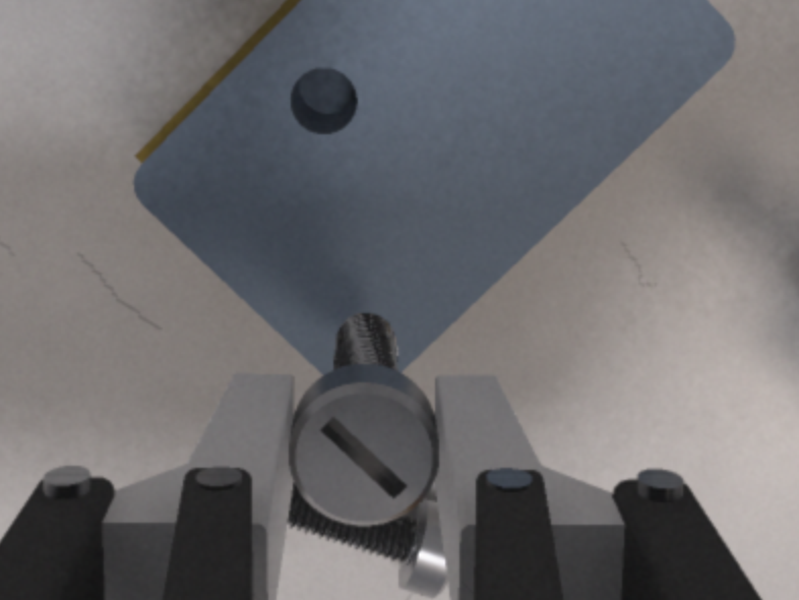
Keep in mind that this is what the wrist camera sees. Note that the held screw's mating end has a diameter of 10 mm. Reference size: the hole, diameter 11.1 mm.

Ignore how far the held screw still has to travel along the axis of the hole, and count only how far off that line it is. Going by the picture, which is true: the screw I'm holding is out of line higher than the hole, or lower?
lower

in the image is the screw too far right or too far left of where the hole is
too far right

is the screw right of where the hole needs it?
yes
